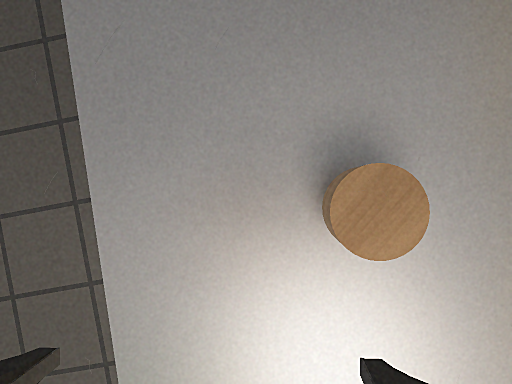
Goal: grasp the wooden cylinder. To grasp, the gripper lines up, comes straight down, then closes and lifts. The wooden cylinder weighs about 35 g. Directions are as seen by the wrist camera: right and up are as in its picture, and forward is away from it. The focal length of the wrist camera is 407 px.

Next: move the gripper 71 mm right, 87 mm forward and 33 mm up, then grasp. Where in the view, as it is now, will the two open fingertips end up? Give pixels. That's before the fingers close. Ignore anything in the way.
[274, 227] and [454, 230]

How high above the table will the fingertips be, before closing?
14 mm

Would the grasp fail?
No.
